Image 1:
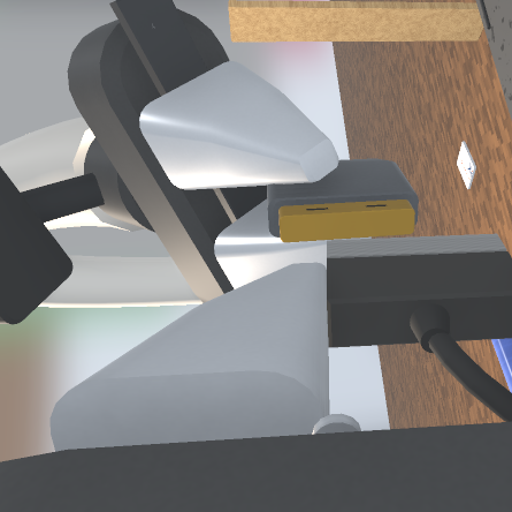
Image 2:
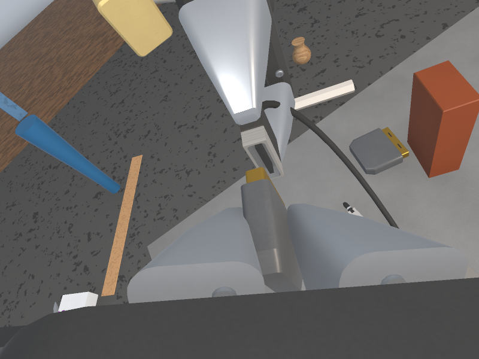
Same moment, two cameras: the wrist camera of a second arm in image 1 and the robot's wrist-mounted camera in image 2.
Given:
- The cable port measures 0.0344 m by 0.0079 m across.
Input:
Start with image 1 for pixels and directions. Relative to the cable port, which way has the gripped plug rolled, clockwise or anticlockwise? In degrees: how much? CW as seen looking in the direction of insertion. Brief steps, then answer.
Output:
Across its leading end, its midline runs from (279, 230) to (414, 221)
Matched to the cable port, that would run from (279, 231) to (415, 220)
So it's rolled about 1° anticlockwise
Answer: Anticlockwise, 1 degree
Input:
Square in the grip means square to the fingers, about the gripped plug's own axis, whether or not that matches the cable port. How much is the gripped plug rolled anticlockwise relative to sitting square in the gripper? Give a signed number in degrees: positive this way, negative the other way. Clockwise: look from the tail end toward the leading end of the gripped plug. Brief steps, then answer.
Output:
Across its leading end, its midline runs from (279, 230) to (414, 221)
Square in the fingers, that would run from (286, 253) to (411, 198)
So it's rolled about 22° anticlockwise
Answer: +22
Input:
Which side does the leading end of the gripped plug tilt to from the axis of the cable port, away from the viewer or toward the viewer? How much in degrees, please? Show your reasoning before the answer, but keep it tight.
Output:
Leading end at (348, 225)
30 mm back along its center line: (334, 183)
If it were straight, that would be at (345, 182)
The difference has a component of 1.9 px toward the viewer
At about 3.19 px/mm, that's 1.9 / 3.19 = 0.6 mm
Its tail end leans asin(0.6 / 30) = 1° that way, so its leading end points away from the viewer
Answer: Away, 1 degree
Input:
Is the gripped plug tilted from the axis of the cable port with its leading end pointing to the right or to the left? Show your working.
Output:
Leading end at (348, 225)
30 mm back along its center line: (334, 183)
If it were straight, that would be at (345, 182)
The difference has a component of 10.6 px to the left
At about 3.4 px/mm, that's 10.6 / 3.4 = 3.1 mm
Its tail end leans asin(3.1 / 30) = 6° that way, so its leading end points to the right
Answer: Right
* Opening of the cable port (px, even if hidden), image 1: (412, 258)
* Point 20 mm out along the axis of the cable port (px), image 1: (401, 220)
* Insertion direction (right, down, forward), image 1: [0.08, 0.39, -0.92]
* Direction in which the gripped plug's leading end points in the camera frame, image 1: [0.19, 0.38, -0.90]
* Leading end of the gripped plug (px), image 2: (266, 189)
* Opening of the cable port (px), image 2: (265, 162)
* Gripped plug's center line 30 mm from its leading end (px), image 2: (277, 262)
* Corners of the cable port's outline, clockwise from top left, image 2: (246, 147), (264, 142), (281, 175), (266, 179)
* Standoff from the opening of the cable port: 19.9 mm
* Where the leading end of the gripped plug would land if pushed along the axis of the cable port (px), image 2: (259, 148)
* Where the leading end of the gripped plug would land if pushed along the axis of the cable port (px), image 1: (352, 264)
